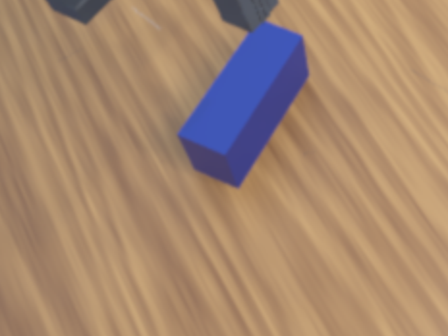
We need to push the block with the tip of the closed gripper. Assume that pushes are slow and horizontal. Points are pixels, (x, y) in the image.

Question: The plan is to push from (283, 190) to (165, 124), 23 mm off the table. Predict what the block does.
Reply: It slides, and turns clockwise by about 55° (seen from above).
